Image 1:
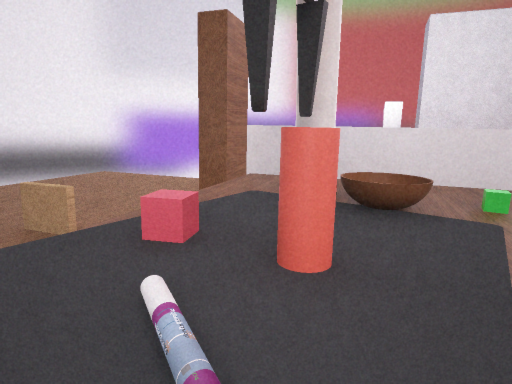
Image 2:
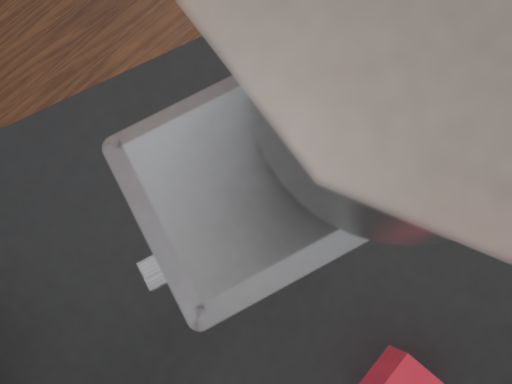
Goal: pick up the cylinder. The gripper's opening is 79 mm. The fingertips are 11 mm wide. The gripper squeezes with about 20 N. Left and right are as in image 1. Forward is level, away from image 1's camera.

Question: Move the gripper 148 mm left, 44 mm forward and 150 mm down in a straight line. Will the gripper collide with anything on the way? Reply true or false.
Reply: true
